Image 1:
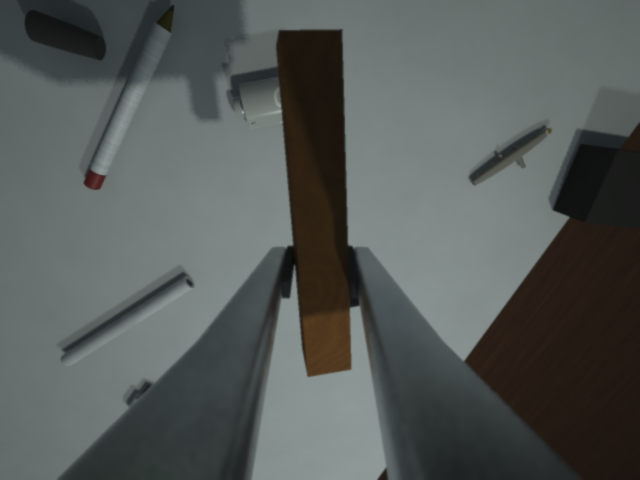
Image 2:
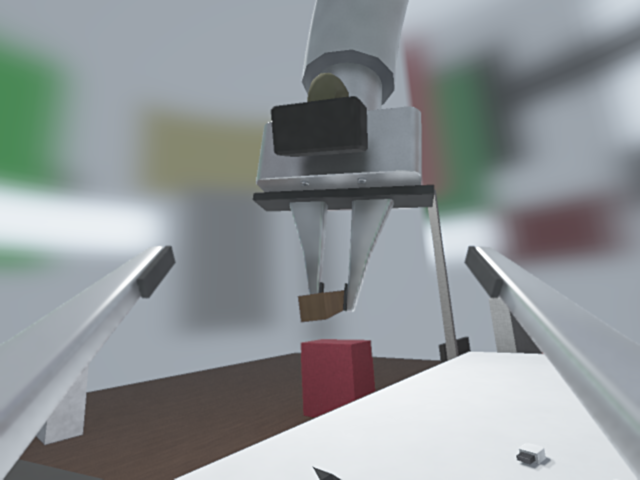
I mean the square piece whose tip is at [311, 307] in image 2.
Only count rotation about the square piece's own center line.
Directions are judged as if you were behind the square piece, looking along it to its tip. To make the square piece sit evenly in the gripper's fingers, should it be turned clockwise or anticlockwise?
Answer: anticlockwise

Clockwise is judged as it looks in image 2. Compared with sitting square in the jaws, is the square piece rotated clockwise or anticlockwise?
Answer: anticlockwise

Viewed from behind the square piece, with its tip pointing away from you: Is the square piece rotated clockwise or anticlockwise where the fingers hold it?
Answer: clockwise
